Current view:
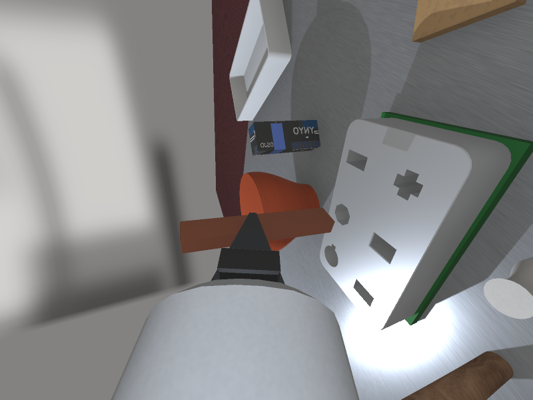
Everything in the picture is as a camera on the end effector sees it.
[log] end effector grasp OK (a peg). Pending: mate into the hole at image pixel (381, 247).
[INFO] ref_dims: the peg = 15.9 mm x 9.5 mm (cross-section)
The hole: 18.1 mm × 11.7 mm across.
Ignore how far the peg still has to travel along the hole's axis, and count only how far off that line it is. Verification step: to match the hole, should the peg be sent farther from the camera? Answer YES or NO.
NO
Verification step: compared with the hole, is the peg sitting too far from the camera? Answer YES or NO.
YES
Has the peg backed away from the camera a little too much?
Yes
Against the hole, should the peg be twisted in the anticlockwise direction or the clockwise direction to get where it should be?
anticlockwise
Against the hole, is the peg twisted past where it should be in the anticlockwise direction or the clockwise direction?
clockwise
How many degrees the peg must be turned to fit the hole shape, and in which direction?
5° counterclockwise
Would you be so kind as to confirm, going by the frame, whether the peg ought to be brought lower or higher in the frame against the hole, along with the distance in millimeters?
Lower, 27.3 mm
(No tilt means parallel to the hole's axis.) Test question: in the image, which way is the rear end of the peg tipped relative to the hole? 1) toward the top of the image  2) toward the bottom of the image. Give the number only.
1
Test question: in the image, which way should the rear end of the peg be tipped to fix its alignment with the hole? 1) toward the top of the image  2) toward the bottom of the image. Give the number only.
2
